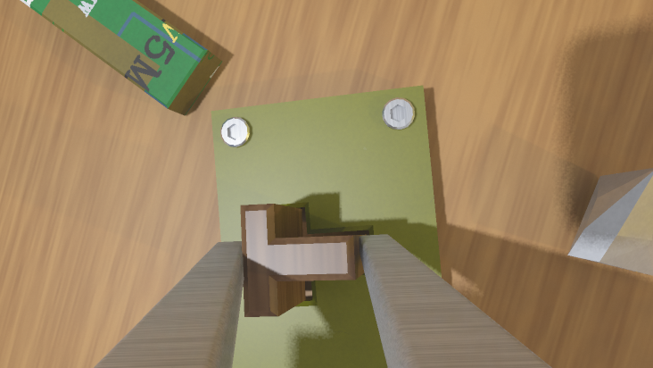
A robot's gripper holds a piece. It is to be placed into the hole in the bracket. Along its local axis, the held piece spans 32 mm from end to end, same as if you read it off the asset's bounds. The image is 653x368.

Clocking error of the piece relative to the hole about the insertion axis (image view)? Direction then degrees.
CW 2 deg
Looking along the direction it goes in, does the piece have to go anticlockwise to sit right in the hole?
Yes
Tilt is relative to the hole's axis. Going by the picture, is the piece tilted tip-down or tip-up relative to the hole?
tip-down
